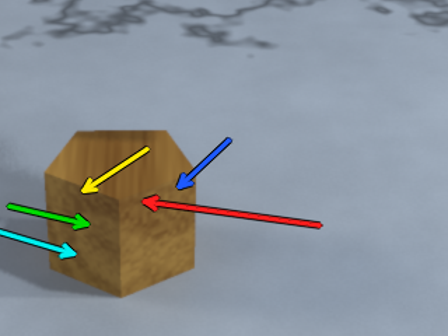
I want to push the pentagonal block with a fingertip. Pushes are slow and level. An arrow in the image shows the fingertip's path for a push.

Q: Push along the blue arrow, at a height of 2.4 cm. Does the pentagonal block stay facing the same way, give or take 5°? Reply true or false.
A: false
